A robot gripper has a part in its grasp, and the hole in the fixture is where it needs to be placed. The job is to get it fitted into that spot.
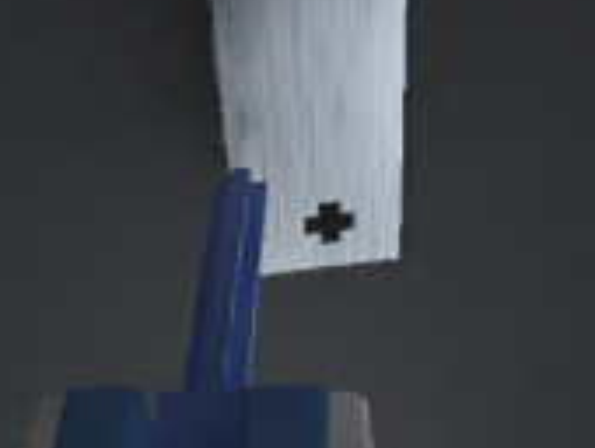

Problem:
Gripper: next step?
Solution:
Tilt the part's tail end 10 degrees right, pivoting on its tip. Move the part 11.7 mm right and 16.2 mm farther from the camera. Then slide it straight in.
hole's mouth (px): (330, 223)
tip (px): (242, 188)
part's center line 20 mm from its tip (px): (230, 277)
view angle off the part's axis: 35 degrees
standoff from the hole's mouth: 9.1 mm
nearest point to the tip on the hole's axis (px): (339, 255)
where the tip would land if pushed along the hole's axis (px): (237, 157)
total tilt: 10 degrees
